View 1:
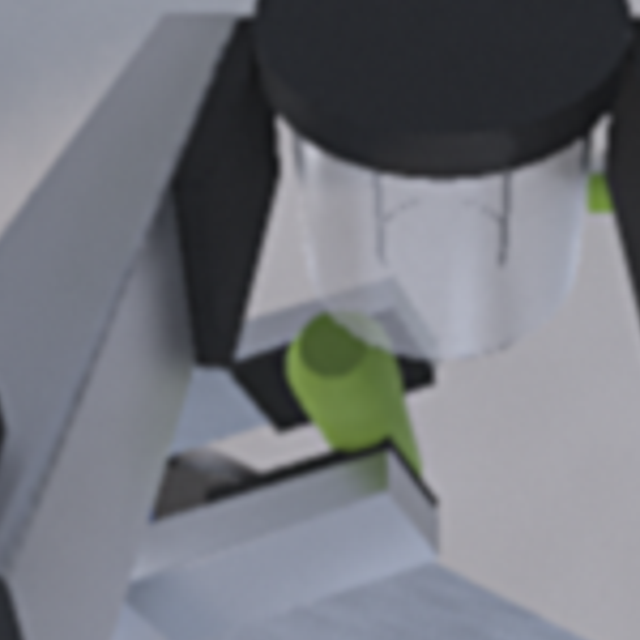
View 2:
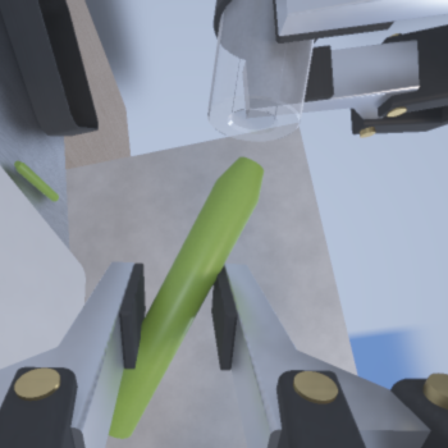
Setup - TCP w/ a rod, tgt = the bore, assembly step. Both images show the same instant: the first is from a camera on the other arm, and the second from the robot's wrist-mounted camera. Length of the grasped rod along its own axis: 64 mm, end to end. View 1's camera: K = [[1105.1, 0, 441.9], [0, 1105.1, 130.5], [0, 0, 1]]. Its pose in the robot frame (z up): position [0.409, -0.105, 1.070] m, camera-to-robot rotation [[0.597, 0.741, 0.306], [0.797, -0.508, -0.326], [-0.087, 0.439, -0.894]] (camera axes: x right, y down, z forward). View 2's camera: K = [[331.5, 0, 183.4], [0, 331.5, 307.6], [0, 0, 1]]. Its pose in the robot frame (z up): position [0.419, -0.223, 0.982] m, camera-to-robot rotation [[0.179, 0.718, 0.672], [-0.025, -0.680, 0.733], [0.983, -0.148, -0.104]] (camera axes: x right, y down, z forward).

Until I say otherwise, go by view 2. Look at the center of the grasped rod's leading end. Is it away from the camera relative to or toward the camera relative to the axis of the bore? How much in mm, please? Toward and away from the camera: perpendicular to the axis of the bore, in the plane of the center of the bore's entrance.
toward, 9.4 mm
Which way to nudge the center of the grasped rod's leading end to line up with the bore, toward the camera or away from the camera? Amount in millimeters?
away, 9.4 mm
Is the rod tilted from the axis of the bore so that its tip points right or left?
right
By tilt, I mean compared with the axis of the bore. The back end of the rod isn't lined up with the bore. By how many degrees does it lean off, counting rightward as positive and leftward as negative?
-20°
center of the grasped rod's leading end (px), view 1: (333, 343)
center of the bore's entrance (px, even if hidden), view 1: (442, 250)
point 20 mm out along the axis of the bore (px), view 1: (442, 394)
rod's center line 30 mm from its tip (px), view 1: (365, 418)
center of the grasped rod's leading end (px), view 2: (251, 165)
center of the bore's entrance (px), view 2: (252, 122)
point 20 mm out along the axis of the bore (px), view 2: (239, 210)
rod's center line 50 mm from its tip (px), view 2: (140, 372)
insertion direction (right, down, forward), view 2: [0.14, -0.99, -0.10]
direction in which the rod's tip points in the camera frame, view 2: [0.47, -0.87, -0.12]
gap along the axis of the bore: 12.6 mm
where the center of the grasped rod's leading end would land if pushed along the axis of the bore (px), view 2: (260, 101)
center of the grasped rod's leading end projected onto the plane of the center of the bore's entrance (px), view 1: (322, 248)
